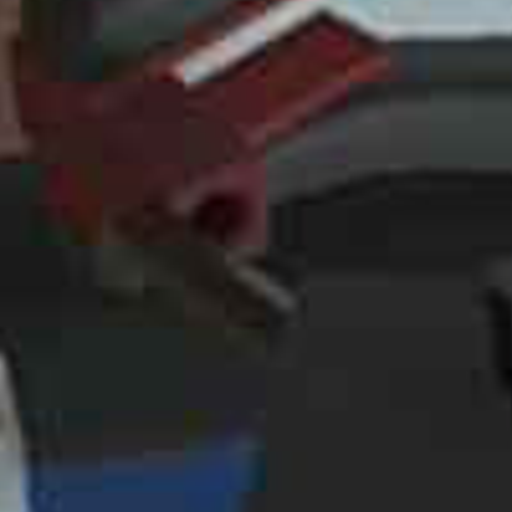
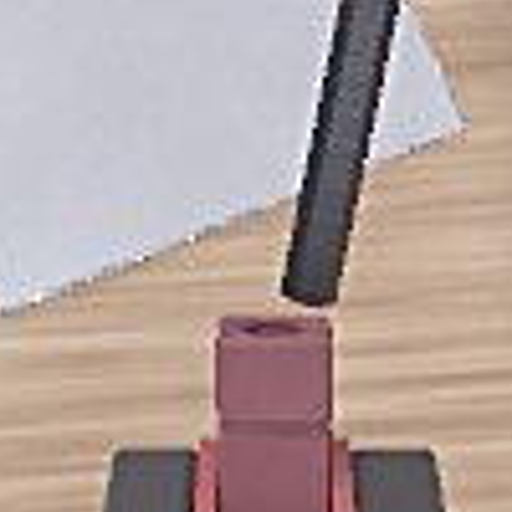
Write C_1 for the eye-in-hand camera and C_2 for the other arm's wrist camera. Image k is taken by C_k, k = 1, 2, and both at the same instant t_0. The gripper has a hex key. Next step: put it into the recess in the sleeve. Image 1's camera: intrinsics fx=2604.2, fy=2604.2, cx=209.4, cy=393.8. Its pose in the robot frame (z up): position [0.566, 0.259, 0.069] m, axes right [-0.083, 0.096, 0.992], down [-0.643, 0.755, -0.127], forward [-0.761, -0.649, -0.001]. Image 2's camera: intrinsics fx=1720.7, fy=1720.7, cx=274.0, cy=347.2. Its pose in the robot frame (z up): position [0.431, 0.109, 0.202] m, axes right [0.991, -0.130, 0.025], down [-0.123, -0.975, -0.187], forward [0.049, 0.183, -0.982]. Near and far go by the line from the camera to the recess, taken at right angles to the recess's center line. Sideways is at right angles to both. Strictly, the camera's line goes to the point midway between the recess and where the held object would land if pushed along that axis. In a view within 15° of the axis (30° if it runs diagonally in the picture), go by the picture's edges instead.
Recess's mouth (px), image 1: (218, 224)
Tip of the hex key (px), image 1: (141, 230)
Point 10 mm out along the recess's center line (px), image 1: (296, 301)
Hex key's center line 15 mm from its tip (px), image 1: (253, 314)
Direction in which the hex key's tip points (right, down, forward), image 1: [-0.49, -0.40, 0.78]
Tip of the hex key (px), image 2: (307, 301)
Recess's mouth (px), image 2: (274, 326)
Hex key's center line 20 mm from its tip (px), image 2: (358, 57)
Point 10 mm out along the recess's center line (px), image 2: (274, 199)
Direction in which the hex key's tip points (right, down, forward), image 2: [-0.20, 0.95, 0.25]
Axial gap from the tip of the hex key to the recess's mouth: 0 mm
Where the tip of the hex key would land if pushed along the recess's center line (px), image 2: (307, 307)
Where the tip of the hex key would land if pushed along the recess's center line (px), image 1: (137, 226)
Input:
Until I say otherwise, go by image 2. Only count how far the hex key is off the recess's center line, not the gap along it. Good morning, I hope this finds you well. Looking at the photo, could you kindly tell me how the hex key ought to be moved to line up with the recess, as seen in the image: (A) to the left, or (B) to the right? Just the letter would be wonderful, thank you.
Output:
A
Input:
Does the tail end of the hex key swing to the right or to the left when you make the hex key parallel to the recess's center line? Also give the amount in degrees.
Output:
Left, 11.3°
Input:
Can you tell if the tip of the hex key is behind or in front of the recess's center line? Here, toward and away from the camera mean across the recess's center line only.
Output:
Behind
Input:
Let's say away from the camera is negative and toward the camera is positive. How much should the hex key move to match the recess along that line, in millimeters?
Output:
+6 mm
